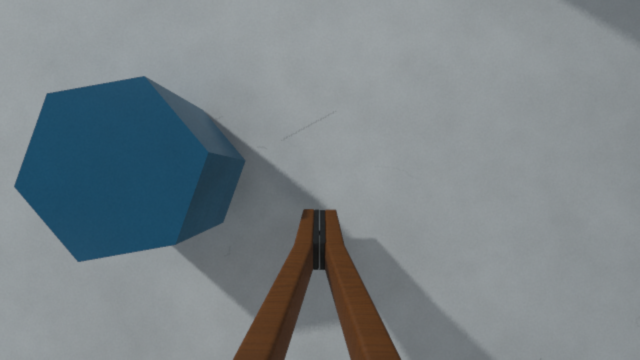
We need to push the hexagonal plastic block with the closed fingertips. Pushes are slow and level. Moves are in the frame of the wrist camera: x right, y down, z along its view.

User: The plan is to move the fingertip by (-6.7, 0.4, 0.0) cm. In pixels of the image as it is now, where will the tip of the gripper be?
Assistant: (171, 230)

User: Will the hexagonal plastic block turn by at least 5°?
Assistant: Yes.

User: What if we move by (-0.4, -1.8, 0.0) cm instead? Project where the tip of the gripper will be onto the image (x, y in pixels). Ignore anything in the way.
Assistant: (310, 181)
